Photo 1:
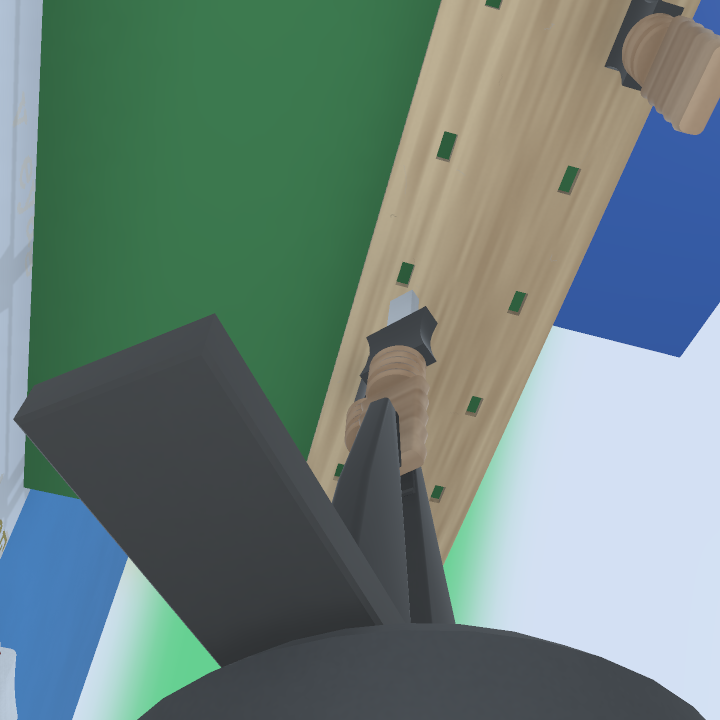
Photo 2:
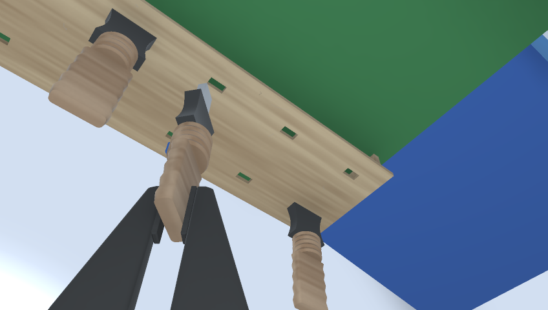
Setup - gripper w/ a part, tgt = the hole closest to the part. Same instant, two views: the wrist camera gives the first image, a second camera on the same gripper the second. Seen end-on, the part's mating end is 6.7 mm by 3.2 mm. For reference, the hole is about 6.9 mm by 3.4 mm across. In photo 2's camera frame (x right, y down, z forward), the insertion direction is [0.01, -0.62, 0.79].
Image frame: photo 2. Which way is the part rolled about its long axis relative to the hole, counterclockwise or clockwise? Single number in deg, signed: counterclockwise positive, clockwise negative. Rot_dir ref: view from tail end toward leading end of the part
-42
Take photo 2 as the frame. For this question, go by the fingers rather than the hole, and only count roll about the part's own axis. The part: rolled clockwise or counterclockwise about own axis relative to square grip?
counterclockwise
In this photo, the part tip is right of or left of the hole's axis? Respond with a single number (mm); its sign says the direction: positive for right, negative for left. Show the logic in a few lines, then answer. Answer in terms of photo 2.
Leading end at (205, 91), hole at (216, 85)
Gap along the axis ≈ 7.1 mm
Pushed straight in, it lands at (207, 81)
Its miss has a component of 9.4 px left
Scale that way ≈ 2.72 px/mm
Offset = 9.4 / 2.72 = 3.5 mm
Answer: -3.5
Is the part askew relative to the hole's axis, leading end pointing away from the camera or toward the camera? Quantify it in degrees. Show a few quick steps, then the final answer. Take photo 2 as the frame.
If it were straight, the part would be seen about 31° from end-on
It's seen about 28° from end-on
Its tail end leans 31 - 28 = 3° toward the camera, so its leading end points away from the camera
Answer: away, 3°
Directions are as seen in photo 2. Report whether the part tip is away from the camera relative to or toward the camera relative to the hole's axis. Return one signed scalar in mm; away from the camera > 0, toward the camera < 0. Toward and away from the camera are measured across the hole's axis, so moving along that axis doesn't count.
-0.5
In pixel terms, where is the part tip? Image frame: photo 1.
(404, 299)
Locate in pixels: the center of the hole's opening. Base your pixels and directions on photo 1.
(405, 274)
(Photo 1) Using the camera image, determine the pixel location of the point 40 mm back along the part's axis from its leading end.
(395, 389)
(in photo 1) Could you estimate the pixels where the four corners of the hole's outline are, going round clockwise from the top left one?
(402, 261), (415, 264), (407, 287), (395, 284)
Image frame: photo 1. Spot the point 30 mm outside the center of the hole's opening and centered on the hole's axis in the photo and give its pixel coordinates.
(406, 333)
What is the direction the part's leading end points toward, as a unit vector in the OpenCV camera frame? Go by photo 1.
[0.09, -0.54, 0.83]
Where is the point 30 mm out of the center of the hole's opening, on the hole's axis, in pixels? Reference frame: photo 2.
(206, 131)
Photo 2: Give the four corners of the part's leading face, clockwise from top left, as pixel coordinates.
(198, 83), (207, 82), (212, 99), (203, 100)
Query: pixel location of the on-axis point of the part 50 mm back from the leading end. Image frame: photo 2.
(182, 177)
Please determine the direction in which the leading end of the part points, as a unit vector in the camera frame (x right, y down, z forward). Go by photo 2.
[-0.01, -0.58, 0.82]
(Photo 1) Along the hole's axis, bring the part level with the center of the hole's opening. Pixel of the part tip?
(404, 286)
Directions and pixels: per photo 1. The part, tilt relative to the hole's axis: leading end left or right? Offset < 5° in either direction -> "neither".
neither
